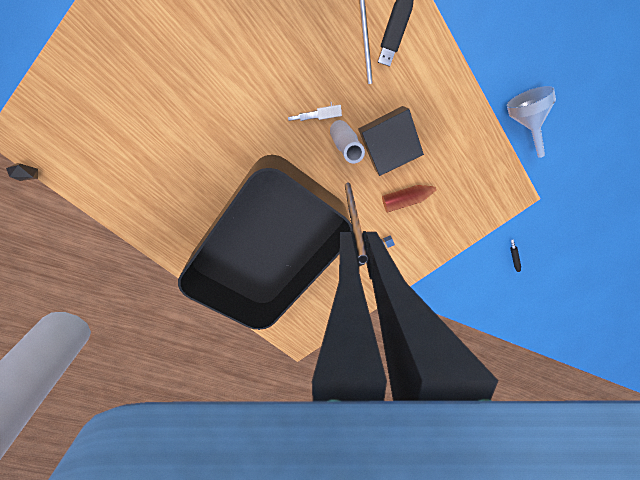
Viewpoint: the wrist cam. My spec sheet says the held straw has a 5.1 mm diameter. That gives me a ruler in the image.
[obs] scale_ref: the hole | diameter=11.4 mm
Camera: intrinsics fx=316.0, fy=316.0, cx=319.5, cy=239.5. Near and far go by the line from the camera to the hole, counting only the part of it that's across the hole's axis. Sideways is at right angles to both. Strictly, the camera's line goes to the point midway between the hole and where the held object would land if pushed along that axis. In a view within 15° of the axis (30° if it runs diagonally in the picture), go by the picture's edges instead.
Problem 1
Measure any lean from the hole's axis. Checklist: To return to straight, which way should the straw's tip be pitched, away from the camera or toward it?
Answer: The tip should be pitched 2° toward the camera.
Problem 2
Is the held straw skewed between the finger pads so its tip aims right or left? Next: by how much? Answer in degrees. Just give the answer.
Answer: 0°
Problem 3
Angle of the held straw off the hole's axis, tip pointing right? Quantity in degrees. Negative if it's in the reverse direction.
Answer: 4
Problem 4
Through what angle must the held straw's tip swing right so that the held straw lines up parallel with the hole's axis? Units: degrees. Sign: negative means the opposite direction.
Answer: -4
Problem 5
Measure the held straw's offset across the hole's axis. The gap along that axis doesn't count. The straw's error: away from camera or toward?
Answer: Away from the camera.
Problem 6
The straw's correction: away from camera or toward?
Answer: Toward the camera.
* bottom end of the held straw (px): (347, 185)
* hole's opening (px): (354, 153)
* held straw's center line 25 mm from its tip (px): (350, 197)
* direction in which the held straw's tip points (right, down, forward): [0.01, -0.49, 0.87]
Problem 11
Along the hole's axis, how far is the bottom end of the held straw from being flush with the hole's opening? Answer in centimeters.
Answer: Unclear from this far: roughly 0 to 1.9 cm. A closer look would help.
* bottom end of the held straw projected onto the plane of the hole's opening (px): (347, 185)
